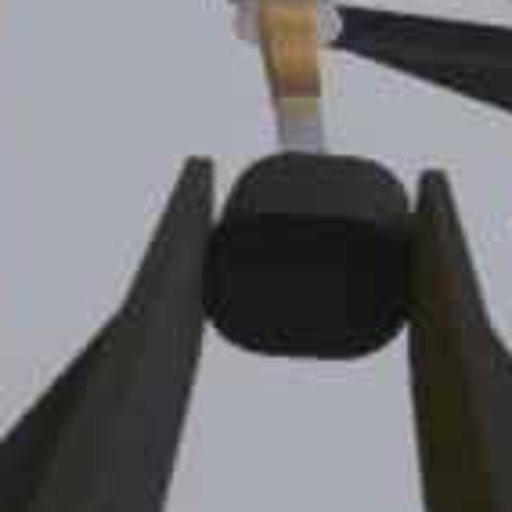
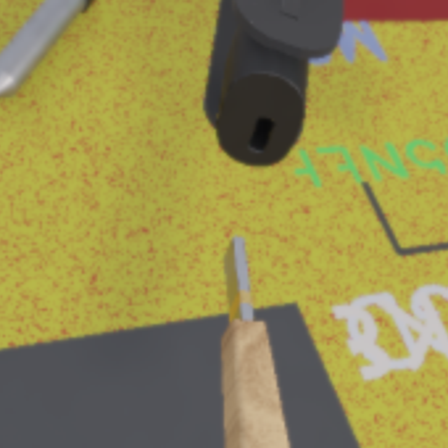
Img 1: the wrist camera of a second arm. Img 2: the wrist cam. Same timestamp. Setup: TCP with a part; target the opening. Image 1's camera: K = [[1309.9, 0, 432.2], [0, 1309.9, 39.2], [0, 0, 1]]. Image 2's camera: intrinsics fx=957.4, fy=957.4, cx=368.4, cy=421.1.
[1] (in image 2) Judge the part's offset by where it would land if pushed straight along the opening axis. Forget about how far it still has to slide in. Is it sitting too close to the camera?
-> No
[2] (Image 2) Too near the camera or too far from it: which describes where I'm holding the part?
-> Too far from it.
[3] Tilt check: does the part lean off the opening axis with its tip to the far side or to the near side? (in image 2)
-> near side
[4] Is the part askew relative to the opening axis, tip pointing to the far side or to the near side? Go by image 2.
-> near side
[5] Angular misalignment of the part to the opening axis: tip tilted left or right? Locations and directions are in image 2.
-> left
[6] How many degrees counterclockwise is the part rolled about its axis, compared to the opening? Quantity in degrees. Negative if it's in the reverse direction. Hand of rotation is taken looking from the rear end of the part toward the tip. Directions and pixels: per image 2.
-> -1
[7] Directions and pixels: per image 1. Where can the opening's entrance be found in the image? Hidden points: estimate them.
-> [296, 206]
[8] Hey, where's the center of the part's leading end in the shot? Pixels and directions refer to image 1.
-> [303, 149]
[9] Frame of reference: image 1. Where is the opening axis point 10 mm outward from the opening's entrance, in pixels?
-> [303, 177]
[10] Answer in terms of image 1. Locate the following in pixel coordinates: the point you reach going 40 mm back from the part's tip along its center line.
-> [288, 24]
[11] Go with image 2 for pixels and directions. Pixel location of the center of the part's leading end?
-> [233, 247]
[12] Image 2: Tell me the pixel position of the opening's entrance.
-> [261, 135]
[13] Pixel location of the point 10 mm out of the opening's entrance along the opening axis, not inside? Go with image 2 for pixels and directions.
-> [257, 170]
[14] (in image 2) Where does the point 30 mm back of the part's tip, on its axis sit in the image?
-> [252, 415]
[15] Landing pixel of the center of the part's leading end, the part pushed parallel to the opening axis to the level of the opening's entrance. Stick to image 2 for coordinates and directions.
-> [246, 136]
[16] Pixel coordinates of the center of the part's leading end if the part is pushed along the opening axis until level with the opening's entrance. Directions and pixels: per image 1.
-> [283, 226]
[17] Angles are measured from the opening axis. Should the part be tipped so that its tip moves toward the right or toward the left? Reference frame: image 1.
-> Its tip should move toward the left.
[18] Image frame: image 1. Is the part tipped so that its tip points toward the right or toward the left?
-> Its tip points toward the right.
